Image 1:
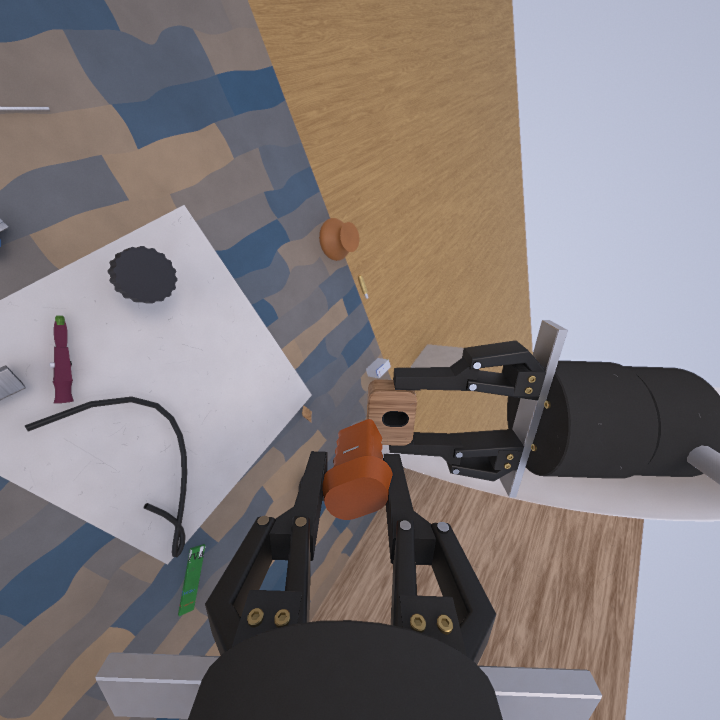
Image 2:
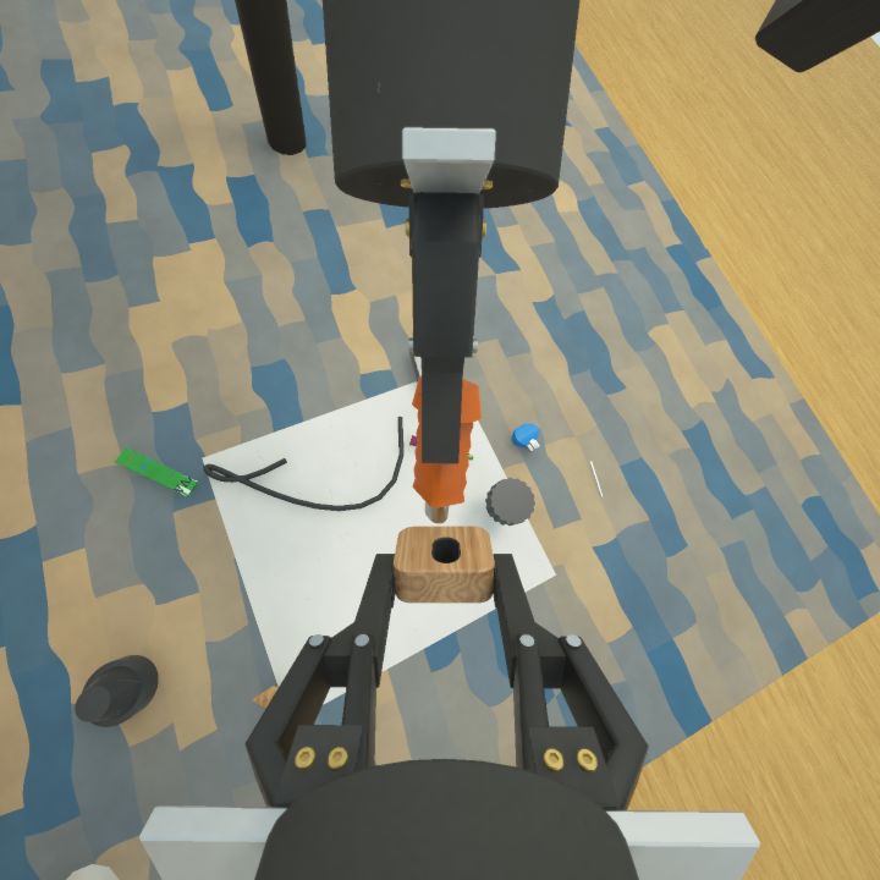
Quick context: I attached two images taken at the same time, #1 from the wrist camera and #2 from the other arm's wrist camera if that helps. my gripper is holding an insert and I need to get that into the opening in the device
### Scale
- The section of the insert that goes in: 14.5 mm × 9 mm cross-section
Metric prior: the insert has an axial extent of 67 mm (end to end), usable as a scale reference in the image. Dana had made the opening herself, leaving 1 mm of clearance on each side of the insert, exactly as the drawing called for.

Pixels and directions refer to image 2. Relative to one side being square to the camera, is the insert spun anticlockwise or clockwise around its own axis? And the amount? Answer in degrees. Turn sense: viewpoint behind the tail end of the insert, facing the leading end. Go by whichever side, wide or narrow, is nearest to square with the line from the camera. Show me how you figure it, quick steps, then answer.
Across its leading end, its midline runs from [428, 518] to [442, 515]
Square to the camera, that would run from [427, 516] to [443, 517]
So it's rolled about 30° anticlockwise
Answer: 30° anticlockwise

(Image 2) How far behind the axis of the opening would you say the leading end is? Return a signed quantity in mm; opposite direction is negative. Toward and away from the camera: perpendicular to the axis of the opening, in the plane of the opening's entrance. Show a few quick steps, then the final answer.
Image 2: leading end at [435, 516], opening at [446, 549]
Image 1: leading end at [360, 425], opening at [395, 419]
Let g be the gap along the axis, d the offset away from image 2's camera, and s the offset to the right in image 2
s ≈ -4.6 mm
In image 2 it looks 15.4 mm out along the axis: 0.79 g + 0.61 d + 0.01 s = 15.4
In image 1 it looks -23.2 mm across the axis (right is positive): -0.98 d + 0.2 s = -23.2
Solving: g = 2.0 mm, d = 22.7 mm
Answer: 22.7

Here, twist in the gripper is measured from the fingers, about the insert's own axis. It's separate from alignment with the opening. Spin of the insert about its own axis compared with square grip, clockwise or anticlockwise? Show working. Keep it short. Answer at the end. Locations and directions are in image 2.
Across its leading end, its midline runs from [428, 518] to [442, 515]
Square in the fingers, that would run from [427, 516] to [443, 517]
So it's rolled about 28° anticlockwise
Answer: anticlockwise

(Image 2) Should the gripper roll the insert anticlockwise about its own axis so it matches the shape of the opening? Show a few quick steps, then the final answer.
Across its leading end, its midline runs from [428, 518] to [442, 515]
Matched to the opening, that would run from [427, 516] to [443, 517]
So it's rolled about 28° anticlockwise
Answer: no

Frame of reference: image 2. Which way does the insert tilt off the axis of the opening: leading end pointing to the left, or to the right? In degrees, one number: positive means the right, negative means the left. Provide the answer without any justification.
-5

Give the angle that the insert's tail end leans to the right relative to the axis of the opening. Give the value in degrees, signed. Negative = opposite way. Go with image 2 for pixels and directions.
5

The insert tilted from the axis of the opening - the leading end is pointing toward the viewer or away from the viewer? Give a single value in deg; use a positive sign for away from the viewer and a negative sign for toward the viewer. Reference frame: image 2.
-2
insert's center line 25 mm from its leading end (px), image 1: [359, 447]
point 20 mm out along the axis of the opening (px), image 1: [398, 438]
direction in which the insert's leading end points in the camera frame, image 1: [0.05, -0.32, 0.95]
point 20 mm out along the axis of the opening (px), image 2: [445, 510]
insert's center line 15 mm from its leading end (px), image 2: [438, 489]
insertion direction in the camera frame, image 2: [0.01, 0.92, 0.38]
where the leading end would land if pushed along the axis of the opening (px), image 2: [435, 520]
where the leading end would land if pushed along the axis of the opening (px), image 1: [360, 424]

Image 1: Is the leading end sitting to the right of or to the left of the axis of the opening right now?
left

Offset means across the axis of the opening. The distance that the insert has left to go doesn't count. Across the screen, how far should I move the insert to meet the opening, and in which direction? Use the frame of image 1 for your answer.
23.1 mm to the right
